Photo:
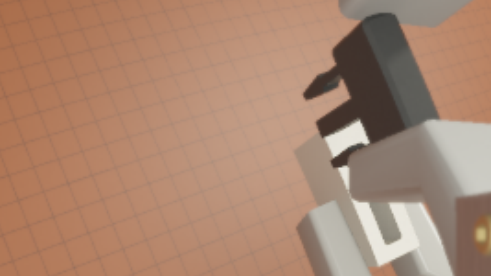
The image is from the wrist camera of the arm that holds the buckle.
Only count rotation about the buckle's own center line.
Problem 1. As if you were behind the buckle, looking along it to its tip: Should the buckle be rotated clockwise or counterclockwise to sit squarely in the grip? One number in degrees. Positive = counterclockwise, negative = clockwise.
-21.5

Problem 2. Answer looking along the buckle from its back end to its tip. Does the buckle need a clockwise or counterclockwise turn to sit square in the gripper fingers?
clockwise

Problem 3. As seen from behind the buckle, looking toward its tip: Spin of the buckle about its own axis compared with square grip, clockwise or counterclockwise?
counterclockwise
